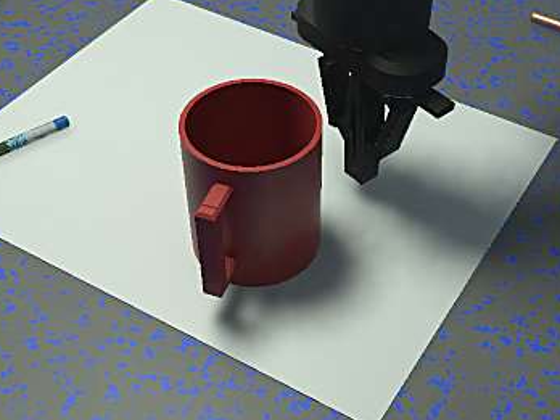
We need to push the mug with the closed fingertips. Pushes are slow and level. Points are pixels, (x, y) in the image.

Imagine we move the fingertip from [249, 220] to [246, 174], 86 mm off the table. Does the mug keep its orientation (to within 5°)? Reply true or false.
true
